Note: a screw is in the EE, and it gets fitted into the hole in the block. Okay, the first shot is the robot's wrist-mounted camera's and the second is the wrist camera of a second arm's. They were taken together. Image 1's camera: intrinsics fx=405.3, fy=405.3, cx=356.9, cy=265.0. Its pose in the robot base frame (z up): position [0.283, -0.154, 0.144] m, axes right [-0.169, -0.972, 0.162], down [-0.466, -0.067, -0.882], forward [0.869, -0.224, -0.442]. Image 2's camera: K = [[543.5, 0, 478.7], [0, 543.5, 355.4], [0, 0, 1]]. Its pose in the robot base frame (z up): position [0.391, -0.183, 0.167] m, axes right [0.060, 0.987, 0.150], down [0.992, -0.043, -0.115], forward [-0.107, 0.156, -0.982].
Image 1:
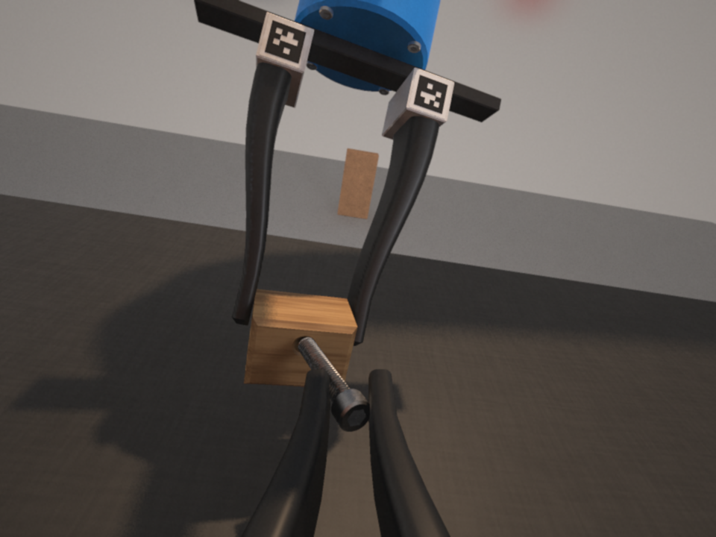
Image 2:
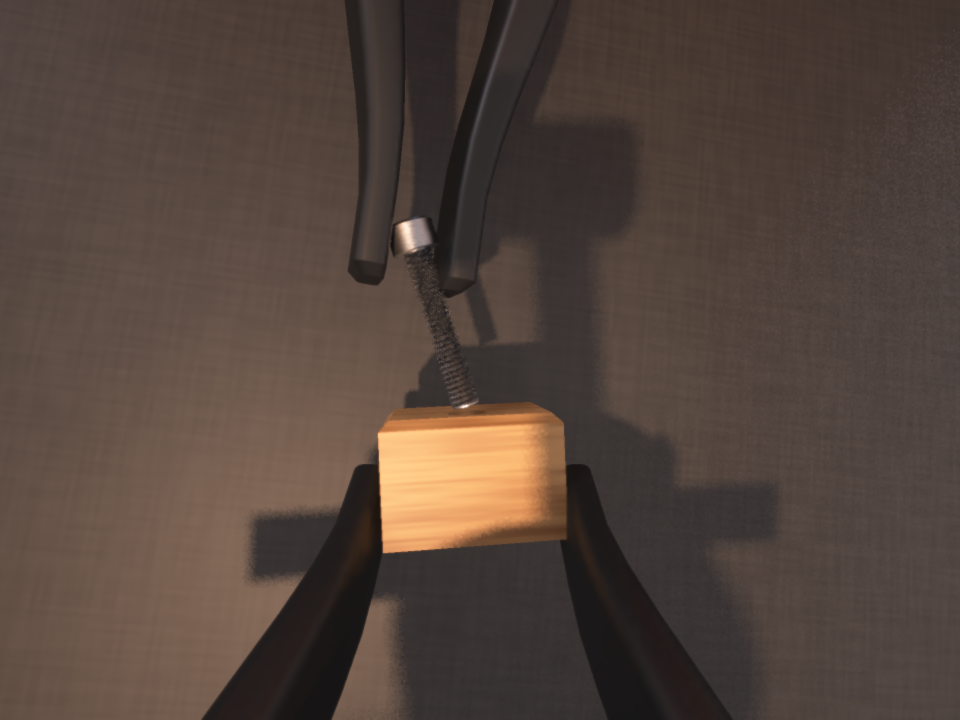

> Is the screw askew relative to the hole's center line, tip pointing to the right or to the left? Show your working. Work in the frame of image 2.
Tip at (466, 404)
30 mm back along its center line: (419, 259)
If it were straight, that would be at (459, 253)
The difference has a component of 40.4 px to the left
At about 5.11 px/mm, that's 40.4 / 5.11 = 7.9 mm
Its back end leans asin(7.9 / 30) = 15° that way, so its tip points to the right
So: Right

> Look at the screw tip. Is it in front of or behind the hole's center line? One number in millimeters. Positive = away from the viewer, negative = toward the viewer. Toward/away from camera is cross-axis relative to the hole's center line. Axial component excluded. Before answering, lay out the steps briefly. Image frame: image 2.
Image 2: tip at (466, 404), hole at (467, 412)
Image 1: tip at (306, 344), hole at (304, 346)
Let g be the gap along the axis, d the offset away from image 2's camera, and s the offset to the right in image 2
s ≈ -0.1 mm
In image 2 it looks 1.6 mm out along the axis: 0.99 g + 0.11 d = 1.6
In image 1 it looks -0.3 mm out along the axis: 0.53 g + 0.8 d - 0.27 s = -0.3
Solving: g = 1.8 mm, d = -1.6 mm
So: -1.6

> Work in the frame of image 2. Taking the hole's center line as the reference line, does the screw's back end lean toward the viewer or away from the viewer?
Toward
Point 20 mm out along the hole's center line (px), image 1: (308, 383)
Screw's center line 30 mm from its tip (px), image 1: (344, 400)
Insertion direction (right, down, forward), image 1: [-0.19, -0.36, 0.92]
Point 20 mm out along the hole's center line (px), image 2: (463, 313)
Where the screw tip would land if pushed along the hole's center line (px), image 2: (466, 413)
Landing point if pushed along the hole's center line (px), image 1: (305, 342)

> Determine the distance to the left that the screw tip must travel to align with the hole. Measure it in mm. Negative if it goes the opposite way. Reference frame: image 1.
0.7

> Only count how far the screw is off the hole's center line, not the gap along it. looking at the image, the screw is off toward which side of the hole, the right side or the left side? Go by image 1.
the right side

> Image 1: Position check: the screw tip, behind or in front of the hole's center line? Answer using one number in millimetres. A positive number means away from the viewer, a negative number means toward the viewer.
-1.5

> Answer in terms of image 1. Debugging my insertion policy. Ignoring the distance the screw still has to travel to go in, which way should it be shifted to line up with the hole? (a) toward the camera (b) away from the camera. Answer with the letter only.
b

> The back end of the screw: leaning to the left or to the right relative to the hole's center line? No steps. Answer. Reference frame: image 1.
Right
